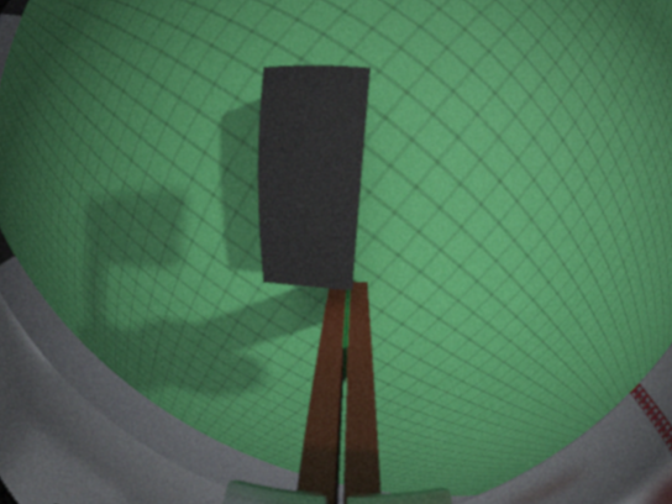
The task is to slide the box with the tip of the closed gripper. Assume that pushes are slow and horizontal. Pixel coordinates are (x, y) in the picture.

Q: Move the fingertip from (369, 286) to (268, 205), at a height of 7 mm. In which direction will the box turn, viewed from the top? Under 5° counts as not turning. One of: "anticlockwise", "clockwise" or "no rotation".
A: clockwise
